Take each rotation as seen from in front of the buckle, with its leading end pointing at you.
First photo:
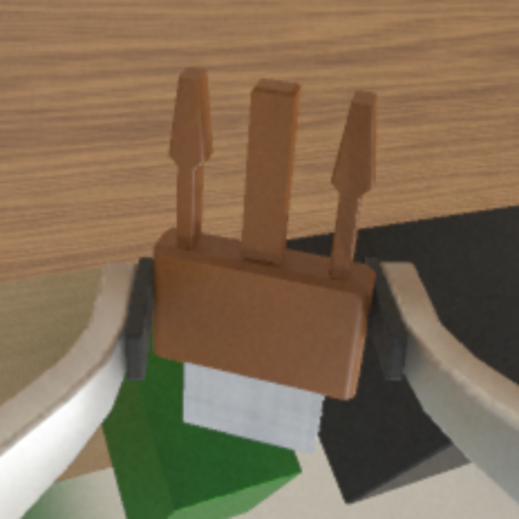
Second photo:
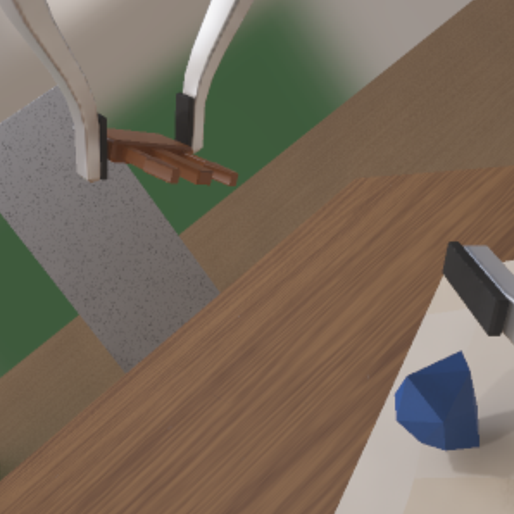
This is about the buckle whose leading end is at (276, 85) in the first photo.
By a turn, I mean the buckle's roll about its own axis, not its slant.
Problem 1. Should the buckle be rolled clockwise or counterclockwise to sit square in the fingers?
Counterclockwise
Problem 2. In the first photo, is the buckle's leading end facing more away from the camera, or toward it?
Toward
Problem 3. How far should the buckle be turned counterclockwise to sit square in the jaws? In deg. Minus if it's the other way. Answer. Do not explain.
17
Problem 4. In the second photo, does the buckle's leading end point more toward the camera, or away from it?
Toward
